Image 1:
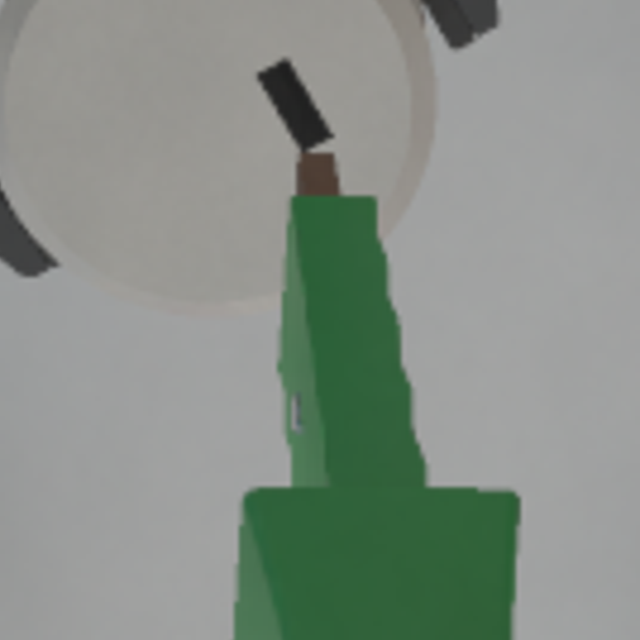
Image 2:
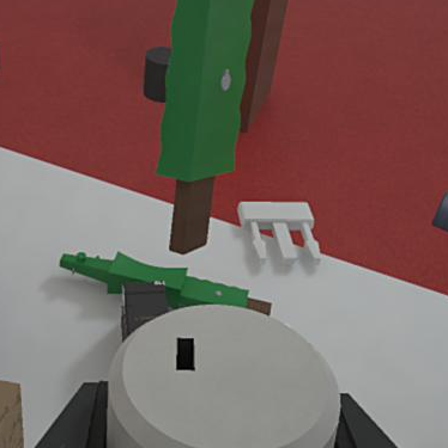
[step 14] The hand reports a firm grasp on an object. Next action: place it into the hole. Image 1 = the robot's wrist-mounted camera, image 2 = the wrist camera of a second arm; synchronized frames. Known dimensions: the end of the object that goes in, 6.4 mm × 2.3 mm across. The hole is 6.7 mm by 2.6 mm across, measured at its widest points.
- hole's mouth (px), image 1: (294, 105)
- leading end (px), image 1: (312, 192)
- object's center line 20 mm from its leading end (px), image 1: (340, 379)
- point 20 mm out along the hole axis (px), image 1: (294, 199)
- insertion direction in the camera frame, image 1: [0.01, -0.25, 0.97]
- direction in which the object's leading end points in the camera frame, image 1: [-0.06, -0.47, 0.88]
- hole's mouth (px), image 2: (185, 353)
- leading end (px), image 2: (188, 248)
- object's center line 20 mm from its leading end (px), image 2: (204, 103)
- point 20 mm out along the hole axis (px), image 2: (194, 232)
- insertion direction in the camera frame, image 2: [-0.07, 0.94, 0.34]
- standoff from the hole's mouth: 16.8 mm
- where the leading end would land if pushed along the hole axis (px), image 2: (180, 347)
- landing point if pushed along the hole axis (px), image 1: (311, 115)
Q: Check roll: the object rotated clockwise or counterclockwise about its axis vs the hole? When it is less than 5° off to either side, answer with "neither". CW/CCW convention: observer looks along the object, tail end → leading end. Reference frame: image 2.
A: clockwise
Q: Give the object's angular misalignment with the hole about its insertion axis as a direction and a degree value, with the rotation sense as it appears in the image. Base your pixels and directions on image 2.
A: clockwise 33 deg
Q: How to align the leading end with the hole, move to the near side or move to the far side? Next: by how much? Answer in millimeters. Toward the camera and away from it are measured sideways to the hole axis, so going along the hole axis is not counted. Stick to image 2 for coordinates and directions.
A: 1.1 mm to the near side
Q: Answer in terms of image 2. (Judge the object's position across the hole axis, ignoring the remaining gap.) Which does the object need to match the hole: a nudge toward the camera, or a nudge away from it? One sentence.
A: It needs a nudge toward the camera.
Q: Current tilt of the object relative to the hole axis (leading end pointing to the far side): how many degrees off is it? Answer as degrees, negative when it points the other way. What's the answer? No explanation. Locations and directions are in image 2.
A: -14
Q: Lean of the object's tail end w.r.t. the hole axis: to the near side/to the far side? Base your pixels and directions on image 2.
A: far side
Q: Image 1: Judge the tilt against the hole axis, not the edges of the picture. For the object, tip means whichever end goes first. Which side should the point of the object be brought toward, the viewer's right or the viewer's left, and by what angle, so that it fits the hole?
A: The viewer's right, 4°
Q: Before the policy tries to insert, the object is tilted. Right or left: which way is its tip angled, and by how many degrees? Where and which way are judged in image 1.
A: Left, 4 degrees
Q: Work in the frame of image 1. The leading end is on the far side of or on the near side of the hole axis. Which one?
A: far side
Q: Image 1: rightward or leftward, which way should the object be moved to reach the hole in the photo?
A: leftward
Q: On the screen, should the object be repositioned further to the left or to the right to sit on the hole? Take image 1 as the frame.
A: It should be repositioned further to the left.
